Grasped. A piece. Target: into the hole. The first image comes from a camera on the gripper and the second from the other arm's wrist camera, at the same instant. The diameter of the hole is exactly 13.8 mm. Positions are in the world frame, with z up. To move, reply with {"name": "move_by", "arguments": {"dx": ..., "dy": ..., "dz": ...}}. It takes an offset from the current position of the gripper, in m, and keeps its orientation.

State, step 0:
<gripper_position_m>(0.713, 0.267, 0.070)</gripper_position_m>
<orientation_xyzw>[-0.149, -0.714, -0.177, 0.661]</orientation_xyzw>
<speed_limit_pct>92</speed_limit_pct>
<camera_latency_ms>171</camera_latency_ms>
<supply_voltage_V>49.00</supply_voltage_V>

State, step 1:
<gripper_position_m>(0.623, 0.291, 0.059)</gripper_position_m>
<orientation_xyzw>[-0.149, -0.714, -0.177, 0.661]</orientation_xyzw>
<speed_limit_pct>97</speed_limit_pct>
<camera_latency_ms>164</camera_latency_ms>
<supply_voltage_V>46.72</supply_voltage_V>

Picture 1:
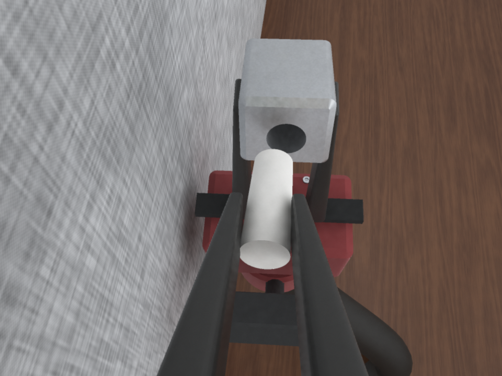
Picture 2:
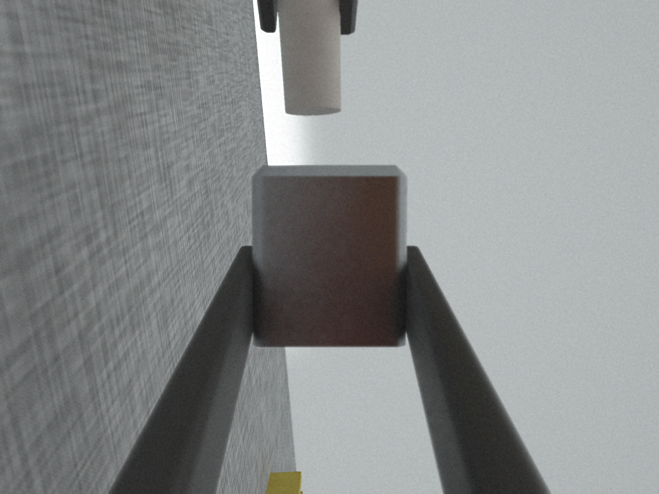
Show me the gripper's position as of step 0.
(0.713, 0.267, 0.070)
